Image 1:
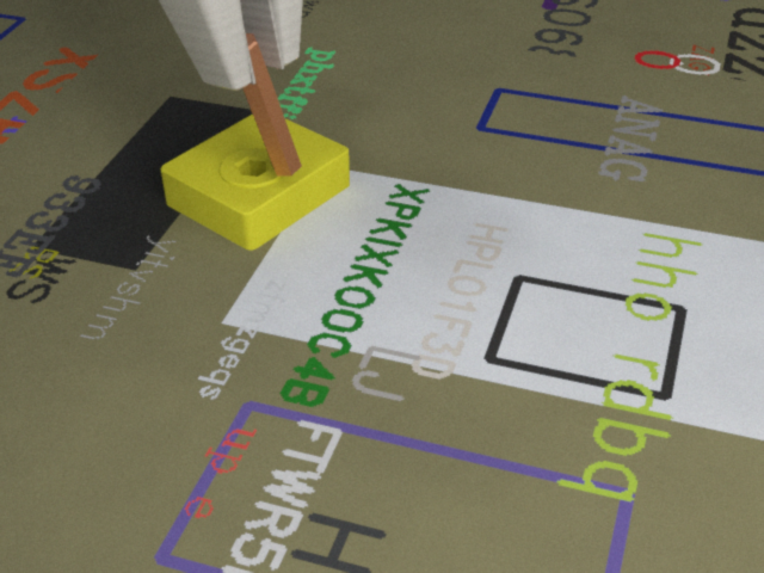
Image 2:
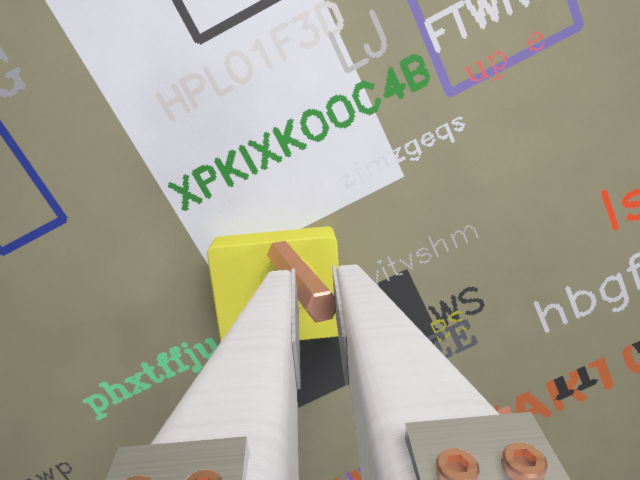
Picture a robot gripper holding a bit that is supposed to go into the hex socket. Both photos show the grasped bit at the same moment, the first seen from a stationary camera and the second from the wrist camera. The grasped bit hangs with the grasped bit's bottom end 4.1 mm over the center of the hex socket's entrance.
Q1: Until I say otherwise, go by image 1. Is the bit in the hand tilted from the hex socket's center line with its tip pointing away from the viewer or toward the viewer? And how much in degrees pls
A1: 9 degrees away
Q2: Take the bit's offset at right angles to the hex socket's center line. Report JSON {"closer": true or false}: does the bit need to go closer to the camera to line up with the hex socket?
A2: {"closer": false}
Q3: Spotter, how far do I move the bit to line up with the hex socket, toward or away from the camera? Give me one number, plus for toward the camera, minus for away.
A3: -8.7 mm
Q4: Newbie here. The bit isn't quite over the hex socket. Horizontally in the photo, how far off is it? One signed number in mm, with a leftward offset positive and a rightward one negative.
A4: -10.6 mm
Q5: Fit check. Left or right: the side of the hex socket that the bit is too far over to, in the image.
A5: Right
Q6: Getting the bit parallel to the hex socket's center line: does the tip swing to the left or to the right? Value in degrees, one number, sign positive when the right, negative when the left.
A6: -12
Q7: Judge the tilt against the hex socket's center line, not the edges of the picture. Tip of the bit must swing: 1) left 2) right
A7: 1
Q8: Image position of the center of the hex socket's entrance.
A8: (253, 166)
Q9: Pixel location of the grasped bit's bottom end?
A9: (287, 167)
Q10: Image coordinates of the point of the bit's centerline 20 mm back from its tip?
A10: (269, 119)
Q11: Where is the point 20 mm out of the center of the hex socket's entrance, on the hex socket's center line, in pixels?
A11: (247, 110)
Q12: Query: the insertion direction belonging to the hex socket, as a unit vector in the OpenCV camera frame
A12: [0.01, 0.77, 0.64]
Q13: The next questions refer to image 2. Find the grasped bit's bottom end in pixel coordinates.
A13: (279, 252)
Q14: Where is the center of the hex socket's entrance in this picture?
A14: (289, 283)
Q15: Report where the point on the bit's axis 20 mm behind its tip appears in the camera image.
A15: (294, 271)
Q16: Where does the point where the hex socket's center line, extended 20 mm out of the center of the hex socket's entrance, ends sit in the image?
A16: (288, 306)
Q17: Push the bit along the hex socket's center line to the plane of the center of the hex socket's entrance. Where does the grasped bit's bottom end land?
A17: (279, 248)
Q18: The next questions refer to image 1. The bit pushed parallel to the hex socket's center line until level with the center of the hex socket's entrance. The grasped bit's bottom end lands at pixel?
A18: (288, 178)
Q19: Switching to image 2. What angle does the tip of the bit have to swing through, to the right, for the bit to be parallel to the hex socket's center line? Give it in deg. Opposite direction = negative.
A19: 15
